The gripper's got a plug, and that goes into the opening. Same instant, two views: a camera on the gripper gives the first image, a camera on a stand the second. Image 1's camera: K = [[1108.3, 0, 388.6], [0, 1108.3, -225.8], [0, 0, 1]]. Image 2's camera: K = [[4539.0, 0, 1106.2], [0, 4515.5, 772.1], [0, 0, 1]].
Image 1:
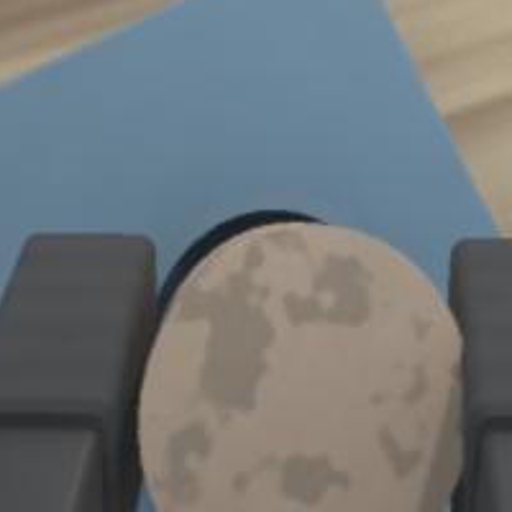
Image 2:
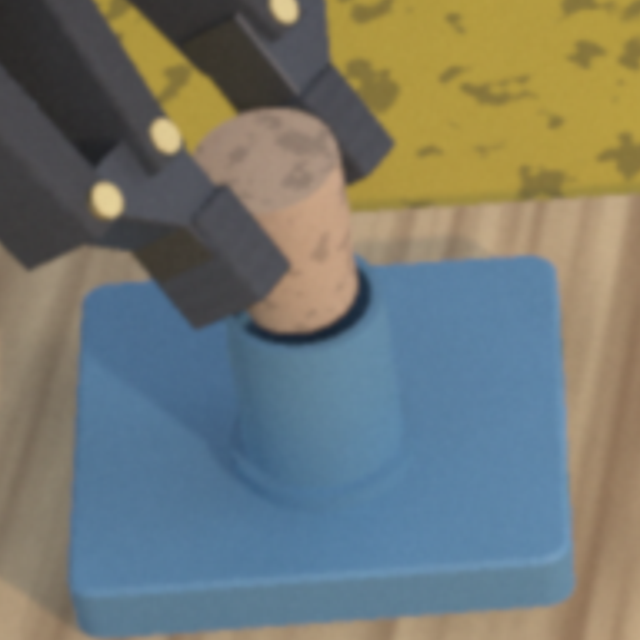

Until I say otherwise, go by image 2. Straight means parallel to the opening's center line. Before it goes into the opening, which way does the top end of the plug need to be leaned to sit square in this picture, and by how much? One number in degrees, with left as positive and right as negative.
-4°

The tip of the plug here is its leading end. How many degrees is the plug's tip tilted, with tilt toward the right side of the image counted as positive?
4°

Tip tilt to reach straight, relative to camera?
3° toward the camera.

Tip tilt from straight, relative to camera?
3° away from the camera.

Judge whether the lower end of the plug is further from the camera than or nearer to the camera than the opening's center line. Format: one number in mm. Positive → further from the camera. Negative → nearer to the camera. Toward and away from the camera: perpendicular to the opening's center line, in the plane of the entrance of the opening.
-0.1
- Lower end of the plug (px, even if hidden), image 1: [270, 339]
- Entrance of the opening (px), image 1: [269, 337]
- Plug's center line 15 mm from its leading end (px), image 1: [290, 373]
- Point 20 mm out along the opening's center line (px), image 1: [273, 371]
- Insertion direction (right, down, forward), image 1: [-0.11, 0.36, 0.93]
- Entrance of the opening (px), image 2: [301, 297]
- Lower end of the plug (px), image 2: [299, 290]
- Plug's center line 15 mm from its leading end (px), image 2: [278, 215]
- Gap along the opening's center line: 1.4 mm
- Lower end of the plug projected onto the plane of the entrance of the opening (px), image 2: [301, 298]
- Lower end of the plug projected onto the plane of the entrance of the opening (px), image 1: [270, 337]
